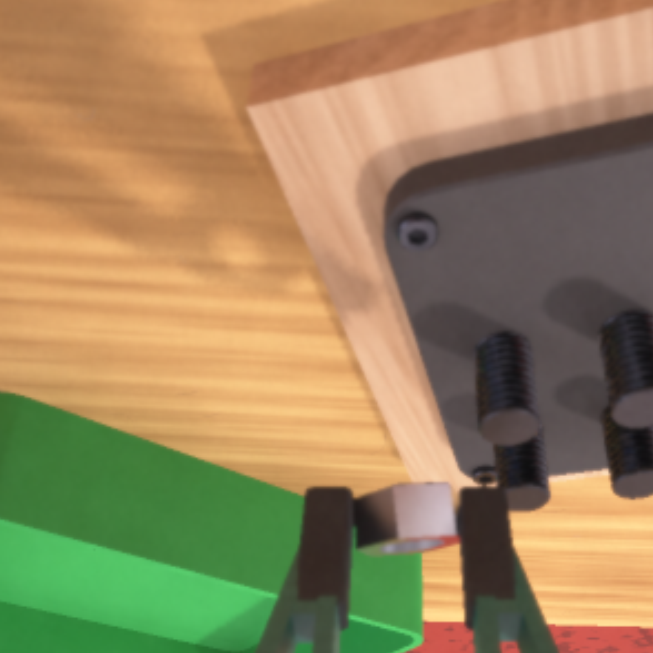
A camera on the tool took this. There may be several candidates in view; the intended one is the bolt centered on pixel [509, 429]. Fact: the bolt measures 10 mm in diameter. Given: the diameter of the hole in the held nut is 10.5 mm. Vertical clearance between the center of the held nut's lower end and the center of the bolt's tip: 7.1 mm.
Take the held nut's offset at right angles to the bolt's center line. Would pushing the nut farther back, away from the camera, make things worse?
Yes
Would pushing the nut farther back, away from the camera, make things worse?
Yes
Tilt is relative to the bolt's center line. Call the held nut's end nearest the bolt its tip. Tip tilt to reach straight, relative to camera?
18° away from the camera.
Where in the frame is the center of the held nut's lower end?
(405, 495)
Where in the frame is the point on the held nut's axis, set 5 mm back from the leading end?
(409, 524)
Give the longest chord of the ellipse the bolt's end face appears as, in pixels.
61 px
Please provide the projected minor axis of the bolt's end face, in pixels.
35 px
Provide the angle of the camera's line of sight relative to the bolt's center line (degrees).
55 deg
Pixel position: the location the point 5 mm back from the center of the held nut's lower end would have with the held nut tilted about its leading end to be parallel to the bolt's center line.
(405, 521)
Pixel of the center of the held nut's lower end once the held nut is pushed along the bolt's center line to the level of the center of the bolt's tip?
(405, 458)
